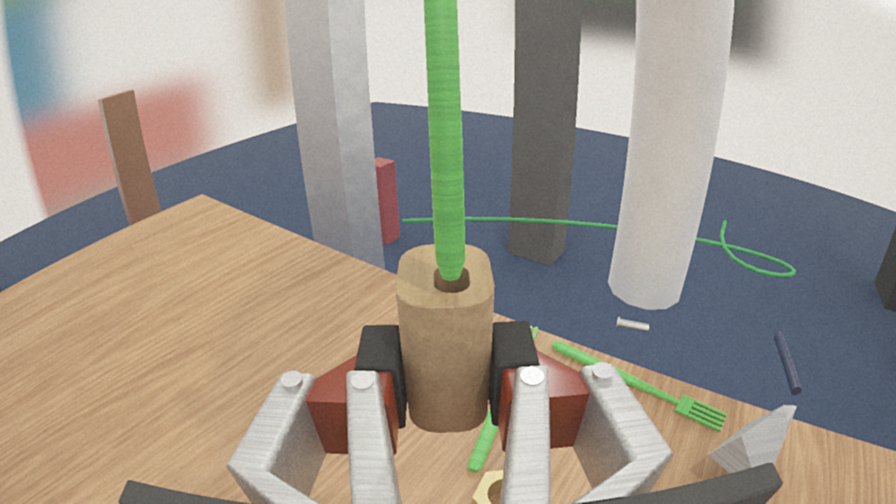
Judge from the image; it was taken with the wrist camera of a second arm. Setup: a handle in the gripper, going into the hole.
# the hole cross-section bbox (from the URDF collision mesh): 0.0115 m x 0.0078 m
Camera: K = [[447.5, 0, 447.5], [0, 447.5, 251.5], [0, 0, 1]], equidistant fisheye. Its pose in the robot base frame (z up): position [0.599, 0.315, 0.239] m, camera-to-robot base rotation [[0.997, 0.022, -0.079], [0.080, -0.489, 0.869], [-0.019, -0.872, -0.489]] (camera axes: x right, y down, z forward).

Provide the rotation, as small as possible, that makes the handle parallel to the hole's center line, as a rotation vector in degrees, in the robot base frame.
[6, 2, 0]
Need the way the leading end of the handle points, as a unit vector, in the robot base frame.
[0.03, -0.12, -0.99]
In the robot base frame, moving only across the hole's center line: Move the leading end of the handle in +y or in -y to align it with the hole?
+y
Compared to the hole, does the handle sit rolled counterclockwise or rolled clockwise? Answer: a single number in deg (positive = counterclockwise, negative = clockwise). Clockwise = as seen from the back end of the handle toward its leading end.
1.2
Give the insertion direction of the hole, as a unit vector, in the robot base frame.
[0.00, -0.02, -1.00]
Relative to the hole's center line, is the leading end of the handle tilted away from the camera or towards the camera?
towards
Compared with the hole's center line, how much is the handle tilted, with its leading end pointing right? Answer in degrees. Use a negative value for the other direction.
1.0
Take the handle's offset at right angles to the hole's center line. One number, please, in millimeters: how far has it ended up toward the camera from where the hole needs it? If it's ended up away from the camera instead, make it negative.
+3 mm
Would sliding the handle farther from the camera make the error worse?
No
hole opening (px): (451, 278)
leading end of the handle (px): (450, 274)
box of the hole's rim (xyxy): [433, 264, 470, 293]
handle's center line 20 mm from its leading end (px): (447, 177)
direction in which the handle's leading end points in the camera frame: [0.04, 0.93, 0.38]
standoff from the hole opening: 3 mm
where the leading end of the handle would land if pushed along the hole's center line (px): (450, 286)
